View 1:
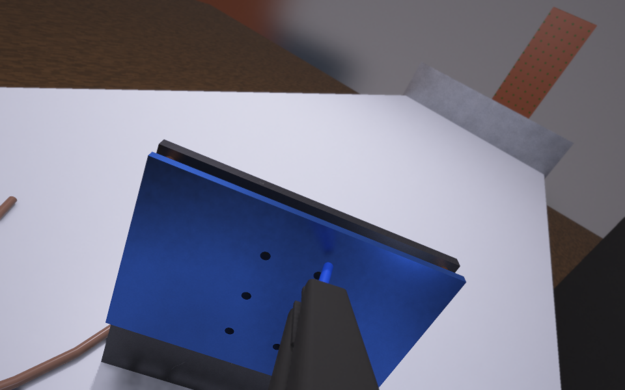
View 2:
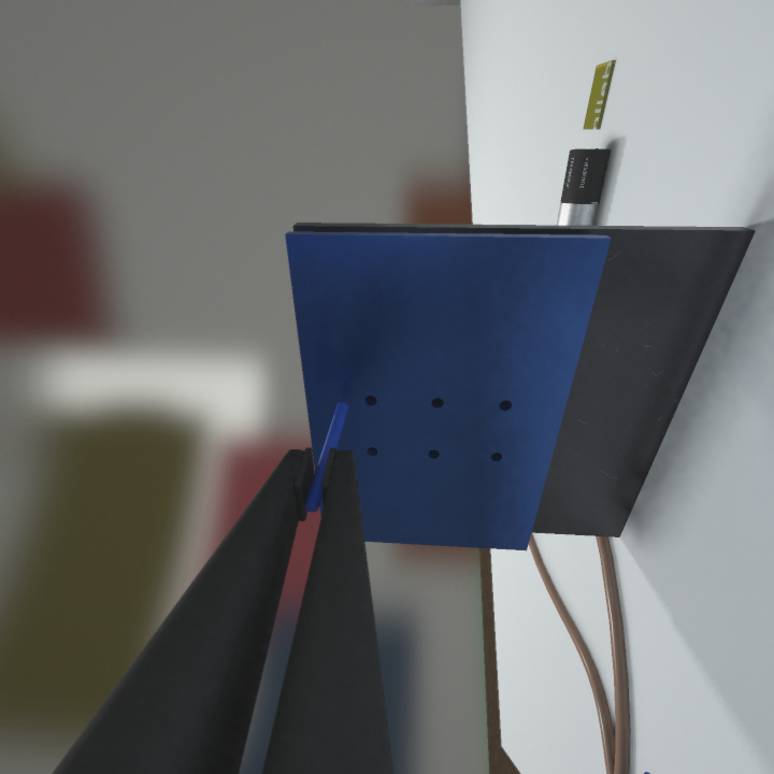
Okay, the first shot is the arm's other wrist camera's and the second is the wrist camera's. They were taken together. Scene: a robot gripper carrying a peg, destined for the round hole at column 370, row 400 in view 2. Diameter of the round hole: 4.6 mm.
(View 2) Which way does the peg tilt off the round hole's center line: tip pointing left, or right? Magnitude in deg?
Right, 2°
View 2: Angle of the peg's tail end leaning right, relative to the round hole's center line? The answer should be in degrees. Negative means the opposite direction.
-2
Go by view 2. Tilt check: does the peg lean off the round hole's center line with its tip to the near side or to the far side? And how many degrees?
Near side, 12°
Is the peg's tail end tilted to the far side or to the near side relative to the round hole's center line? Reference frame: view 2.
Far side
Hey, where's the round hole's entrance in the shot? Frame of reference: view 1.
(318, 275)
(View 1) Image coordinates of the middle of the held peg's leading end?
(328, 266)
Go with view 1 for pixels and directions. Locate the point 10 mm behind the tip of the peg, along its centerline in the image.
(324, 279)
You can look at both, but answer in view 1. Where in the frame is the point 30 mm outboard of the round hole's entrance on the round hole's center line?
(316, 327)
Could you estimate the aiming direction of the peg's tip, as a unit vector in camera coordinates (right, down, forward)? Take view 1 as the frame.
[0.17, -0.33, 0.93]
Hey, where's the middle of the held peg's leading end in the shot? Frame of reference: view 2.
(342, 406)
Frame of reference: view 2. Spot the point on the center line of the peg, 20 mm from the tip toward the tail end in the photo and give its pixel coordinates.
(329, 447)
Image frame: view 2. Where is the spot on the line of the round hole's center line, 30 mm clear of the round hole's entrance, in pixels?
(361, 452)
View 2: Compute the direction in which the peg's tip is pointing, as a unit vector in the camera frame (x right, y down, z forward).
[0.14, -0.67, 0.73]
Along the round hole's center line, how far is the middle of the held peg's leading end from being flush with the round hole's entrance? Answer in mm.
4.6 mm
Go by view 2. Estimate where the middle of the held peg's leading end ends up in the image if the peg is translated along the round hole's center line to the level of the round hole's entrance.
(344, 399)
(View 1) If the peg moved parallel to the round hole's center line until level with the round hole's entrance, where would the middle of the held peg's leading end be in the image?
(328, 259)
